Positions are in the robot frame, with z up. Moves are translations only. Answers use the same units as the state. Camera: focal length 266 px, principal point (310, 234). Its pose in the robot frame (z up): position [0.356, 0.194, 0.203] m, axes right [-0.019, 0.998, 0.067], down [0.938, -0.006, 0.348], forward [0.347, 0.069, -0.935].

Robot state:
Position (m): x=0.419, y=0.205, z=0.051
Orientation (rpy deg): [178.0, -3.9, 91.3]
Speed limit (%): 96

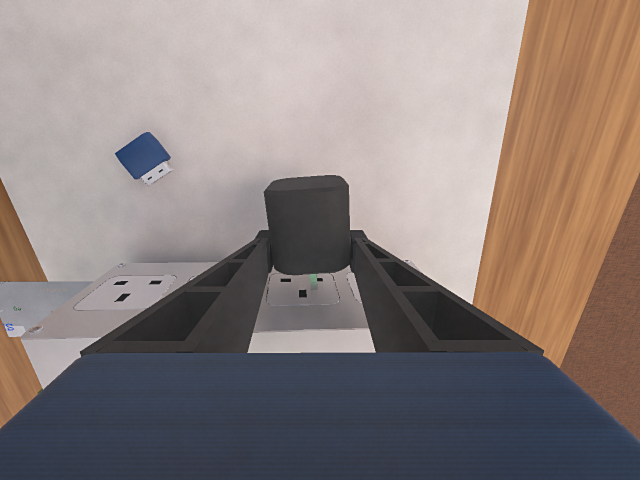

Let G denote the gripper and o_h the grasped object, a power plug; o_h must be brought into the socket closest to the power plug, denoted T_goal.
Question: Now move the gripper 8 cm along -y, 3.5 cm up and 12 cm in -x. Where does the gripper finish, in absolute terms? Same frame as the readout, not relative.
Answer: x=0.299, y=0.125, z=0.086

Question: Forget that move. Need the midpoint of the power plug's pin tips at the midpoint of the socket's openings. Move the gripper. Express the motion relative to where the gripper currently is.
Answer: x=0.009, y=-0.007, z=-0.007
